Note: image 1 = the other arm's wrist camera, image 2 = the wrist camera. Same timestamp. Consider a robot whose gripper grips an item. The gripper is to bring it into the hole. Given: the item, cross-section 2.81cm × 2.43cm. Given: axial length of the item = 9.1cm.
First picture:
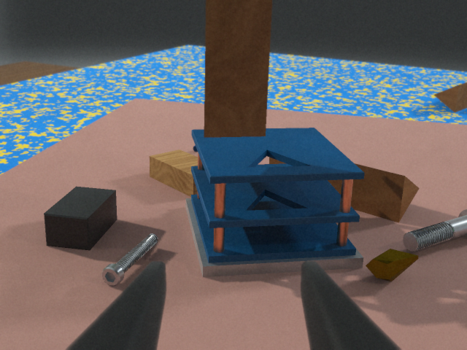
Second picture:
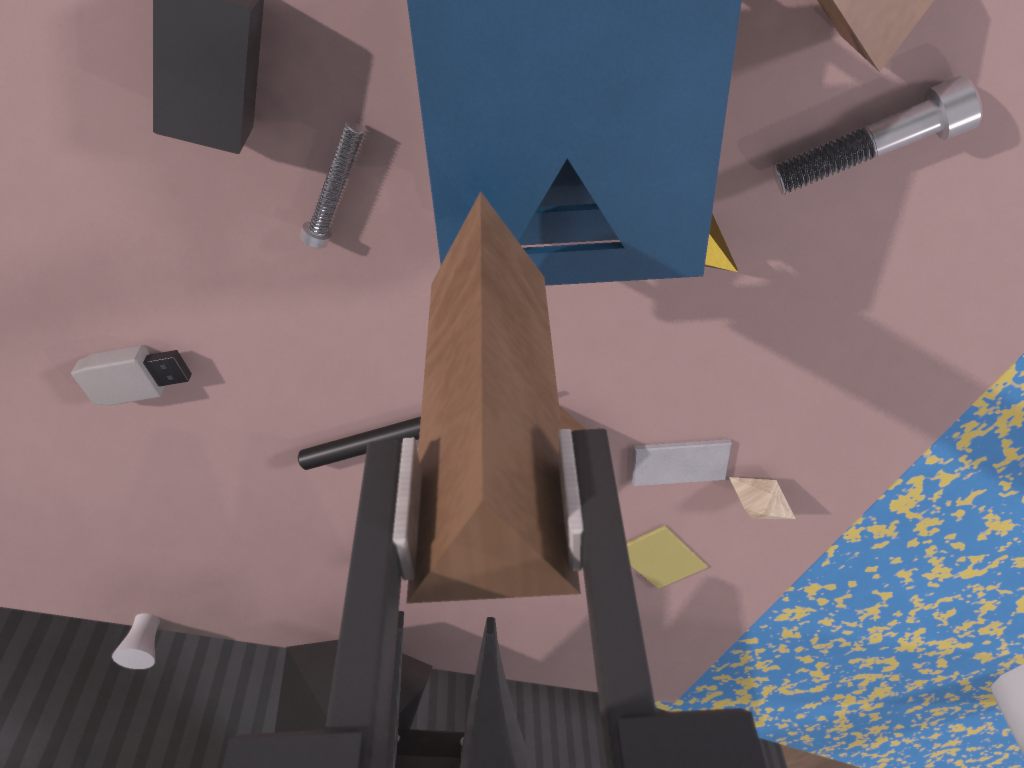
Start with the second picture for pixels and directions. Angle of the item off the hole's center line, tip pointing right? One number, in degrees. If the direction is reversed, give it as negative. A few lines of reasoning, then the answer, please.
Tip at x=485, y=252
50 mm back along its center line: x=487, y=391
If it were straight, that would be at x=487, y=391
The difference has a component of 0.0 px right
At about 5.17 px/mm, that's 0.0 / 5.17 = 0.0 mm
Its back end leans asin(0.0 / 50) = 0° that way
Answer: 0

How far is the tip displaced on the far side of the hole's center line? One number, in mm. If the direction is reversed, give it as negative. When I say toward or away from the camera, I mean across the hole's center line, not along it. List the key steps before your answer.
The second picture: tip at x=485, y=252, hole at x=567, y=222
The first picture: tip at x=232, y=132, hole at x=275, y=160
Let g be the gap along the axis, d the offset away from the second picture's camera, and s the offset to the right in the second picture
s ≈ -20.9 mm
In the second picture it looks 3.4 mm out along the axis: 0.51 g + 0.86 d + 0.09 s = 3.4
In the first picture it looks 12.1 mm out along the axis: 0.95 g - 0.3 d + 0.09 s = 12.1
Solving: g = 14.0 mm, d = -2.2 mm
Answer: -2.2

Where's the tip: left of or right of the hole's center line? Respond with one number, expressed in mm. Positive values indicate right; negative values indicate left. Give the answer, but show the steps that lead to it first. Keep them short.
Tip at x=485, y=252, hole at x=567, y=222
Gap along the axis ≈ 14.0 mm
Pushed straight in, it lands at x=485, y=223
Its miss has a component of 81.8 px left
Scale that way ≈ 3.92 px/mm
Offset = 81.8 / 3.92 = 20.9 mm
Answer: -20.9

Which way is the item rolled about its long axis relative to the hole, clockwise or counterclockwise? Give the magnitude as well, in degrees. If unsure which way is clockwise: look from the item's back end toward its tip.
0°
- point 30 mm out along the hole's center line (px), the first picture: x=278, y=98
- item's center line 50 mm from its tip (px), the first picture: x=235, y=21
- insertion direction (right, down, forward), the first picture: [-0.03, 0.94, 0.34]
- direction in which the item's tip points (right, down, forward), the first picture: [-0.03, 0.94, 0.34]
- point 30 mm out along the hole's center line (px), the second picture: x=578, y=289
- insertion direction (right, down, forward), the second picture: [-0.03, -0.66, 0.75]
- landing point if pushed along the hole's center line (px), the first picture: x=231, y=160
